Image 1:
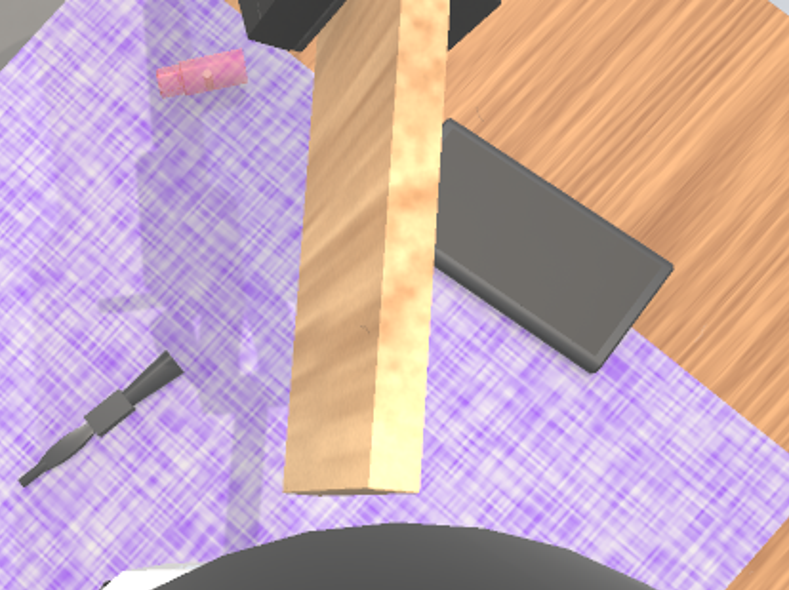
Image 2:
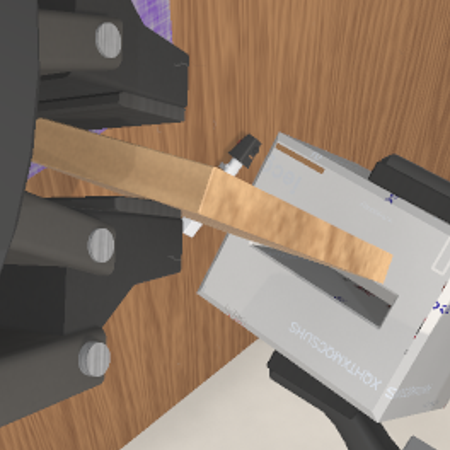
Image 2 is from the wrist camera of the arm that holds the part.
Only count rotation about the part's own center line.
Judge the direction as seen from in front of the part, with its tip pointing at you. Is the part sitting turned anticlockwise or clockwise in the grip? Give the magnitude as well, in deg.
15.2° anticlockwise
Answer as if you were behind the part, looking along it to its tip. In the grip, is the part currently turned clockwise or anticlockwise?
clockwise
